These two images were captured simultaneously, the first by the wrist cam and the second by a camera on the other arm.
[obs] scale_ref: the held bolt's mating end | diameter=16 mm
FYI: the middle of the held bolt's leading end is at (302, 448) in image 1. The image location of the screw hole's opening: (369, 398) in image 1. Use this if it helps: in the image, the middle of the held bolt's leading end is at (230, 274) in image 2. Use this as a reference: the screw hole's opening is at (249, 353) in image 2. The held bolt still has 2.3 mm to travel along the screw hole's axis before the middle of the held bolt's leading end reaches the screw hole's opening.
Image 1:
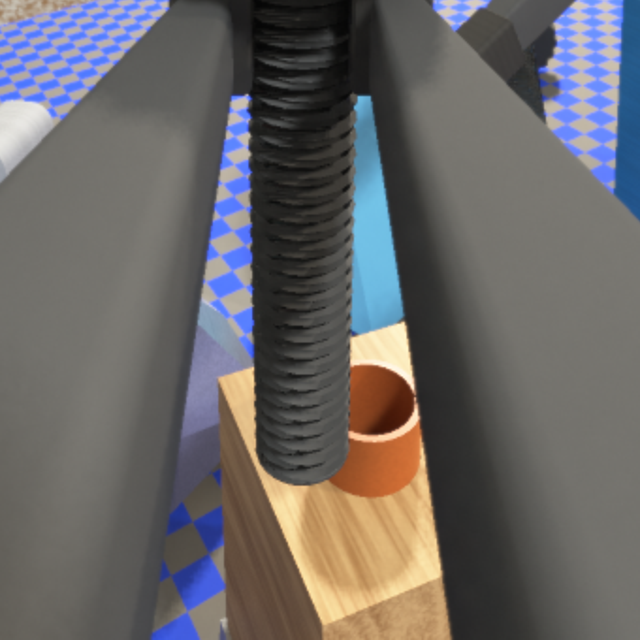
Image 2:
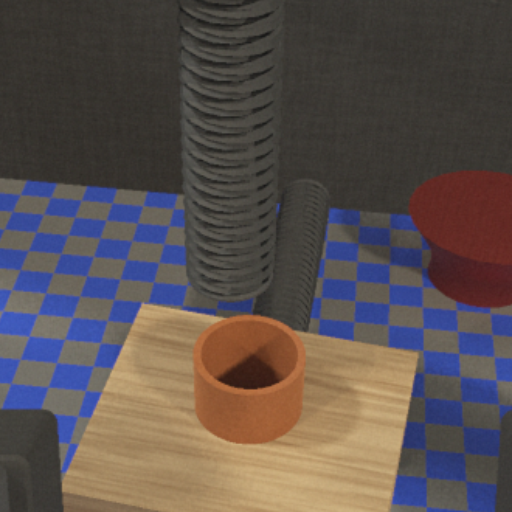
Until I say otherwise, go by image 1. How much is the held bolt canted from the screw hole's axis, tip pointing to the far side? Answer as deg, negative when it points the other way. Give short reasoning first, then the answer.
If it were straight, the held bolt would be seen about 43° from end-on
It's seen about 43° from end-on
Its rear end leans 43 - 43 = 0°
So: 0
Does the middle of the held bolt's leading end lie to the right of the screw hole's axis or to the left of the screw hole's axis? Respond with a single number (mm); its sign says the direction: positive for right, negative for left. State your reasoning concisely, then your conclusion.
Tip at (302, 448), screw hole at (369, 398)
Gap along the axis ≈ 2.3 mm
Pushed straight in, it lands at (302, 458)
Its miss has a component of 66.2 px left
Scale that way ≈ 5.78 px/mm
Offset = 66.2 / 5.78 = 11.5 mm
So: -11.5
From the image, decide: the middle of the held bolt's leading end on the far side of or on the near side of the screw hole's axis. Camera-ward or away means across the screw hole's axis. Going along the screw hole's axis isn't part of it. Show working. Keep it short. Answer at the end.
Image 1: tip at (302, 448), screw hole at (369, 398)
Image 2: tip at (230, 274), screw hole at (249, 353)
Let g be the gap along the axis, d the offset away from image 1's camera, and s the offset to the right in image 1
s ≈ -11.5 mm
In image 1 it looks -8.2 mm out along the axis: 0.72 g + 0.7 d + 0.03 s = -8.2
In image 2 it looks 14.0 mm out along the axis: 0.71 g - 0.43 d - 0.56 s = 14.0
Solving: g = 2.4 mm, d = -13.7 mm
So: near side
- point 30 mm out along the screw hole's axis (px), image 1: (373, 257)
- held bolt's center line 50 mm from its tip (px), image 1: (302, 185)
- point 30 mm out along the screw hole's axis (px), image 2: (252, 212)
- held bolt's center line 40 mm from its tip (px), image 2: (230, 74)
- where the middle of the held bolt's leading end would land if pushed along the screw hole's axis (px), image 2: (230, 284)
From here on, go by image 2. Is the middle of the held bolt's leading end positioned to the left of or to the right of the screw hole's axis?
left
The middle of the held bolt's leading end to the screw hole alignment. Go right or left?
right
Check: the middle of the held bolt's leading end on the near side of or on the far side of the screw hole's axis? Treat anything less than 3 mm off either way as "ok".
far side
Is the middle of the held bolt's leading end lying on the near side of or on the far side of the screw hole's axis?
far side
